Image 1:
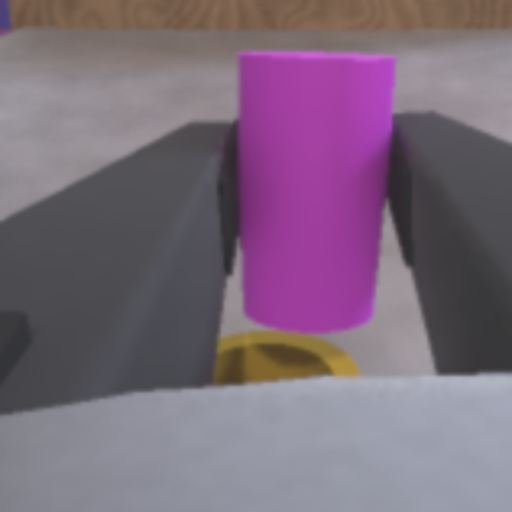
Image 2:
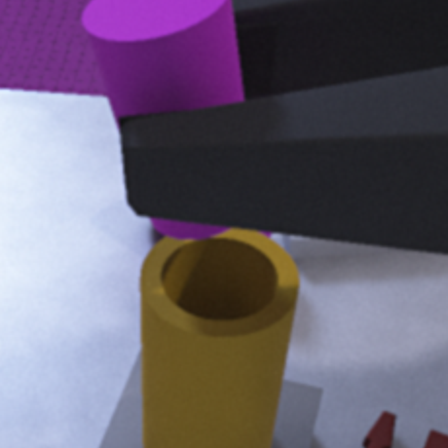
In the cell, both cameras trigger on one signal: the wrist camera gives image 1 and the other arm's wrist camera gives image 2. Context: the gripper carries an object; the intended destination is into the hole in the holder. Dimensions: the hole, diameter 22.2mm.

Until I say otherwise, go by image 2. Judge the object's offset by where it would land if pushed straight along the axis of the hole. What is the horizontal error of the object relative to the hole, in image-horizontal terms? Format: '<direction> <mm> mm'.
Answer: left 4.3 mm
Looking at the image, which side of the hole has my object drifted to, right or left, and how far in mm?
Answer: Left, 4.3 mm
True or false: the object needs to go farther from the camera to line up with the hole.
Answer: False
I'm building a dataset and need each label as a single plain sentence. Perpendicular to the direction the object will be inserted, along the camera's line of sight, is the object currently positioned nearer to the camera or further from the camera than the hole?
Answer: It is positioned further from the camera.
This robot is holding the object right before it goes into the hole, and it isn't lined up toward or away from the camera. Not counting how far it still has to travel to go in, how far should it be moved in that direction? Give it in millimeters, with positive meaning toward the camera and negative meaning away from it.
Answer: +7.0 mm
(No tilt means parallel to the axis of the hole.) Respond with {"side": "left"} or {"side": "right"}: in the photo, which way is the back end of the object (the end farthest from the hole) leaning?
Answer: {"side": "left"}
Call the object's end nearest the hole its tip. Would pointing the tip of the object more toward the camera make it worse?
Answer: Yes
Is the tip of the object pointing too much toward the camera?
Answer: Yes
